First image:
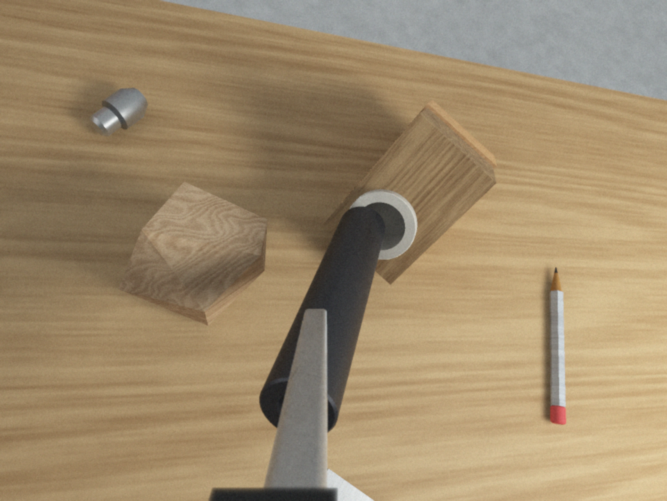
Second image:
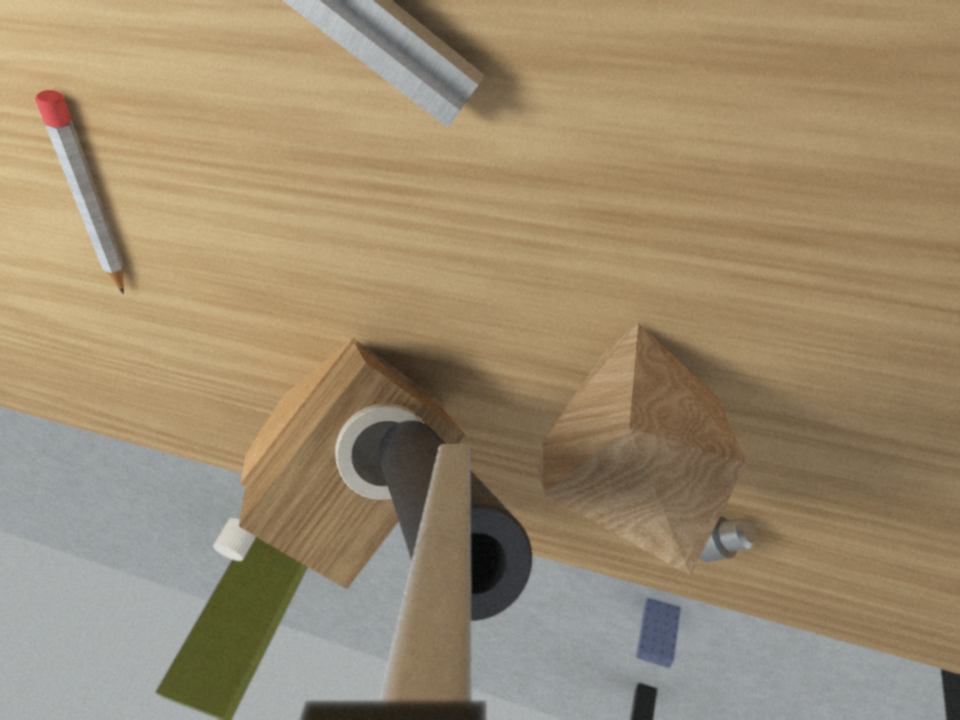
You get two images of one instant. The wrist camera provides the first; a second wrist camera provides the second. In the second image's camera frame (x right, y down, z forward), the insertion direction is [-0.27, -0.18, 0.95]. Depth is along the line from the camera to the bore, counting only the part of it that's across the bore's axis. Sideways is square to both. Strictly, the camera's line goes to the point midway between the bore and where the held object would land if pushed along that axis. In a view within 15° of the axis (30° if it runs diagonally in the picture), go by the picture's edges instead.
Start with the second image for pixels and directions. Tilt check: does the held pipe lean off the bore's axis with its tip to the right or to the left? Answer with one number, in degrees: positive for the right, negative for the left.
0.0
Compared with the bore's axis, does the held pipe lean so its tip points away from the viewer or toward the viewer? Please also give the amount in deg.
8.9° away
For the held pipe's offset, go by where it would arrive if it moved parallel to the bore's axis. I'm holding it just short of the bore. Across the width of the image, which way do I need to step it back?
To the left.
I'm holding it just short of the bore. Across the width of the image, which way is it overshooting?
To the right.
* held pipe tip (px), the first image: (362, 227)
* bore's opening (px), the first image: (380, 226)
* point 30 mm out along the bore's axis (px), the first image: (369, 243)
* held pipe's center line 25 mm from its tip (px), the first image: (355, 247)
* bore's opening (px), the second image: (385, 453)
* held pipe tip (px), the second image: (410, 451)
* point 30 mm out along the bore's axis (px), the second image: (396, 479)
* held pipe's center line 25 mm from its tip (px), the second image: (417, 463)
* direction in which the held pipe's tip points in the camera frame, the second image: [-0.21, -0.04, 0.98]
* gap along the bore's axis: 2 mm
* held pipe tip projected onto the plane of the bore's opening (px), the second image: (409, 450)
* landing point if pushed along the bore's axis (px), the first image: (363, 226)
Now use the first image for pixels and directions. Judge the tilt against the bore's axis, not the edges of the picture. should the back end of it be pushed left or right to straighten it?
left
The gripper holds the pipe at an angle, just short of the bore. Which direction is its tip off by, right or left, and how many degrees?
Left, 3.5 degrees
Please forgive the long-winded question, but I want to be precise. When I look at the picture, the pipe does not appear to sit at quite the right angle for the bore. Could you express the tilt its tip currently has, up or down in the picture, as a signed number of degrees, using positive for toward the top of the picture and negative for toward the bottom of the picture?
+8.2°
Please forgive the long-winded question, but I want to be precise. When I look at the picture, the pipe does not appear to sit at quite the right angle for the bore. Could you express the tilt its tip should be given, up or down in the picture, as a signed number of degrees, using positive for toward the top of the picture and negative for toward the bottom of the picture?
-8.2°
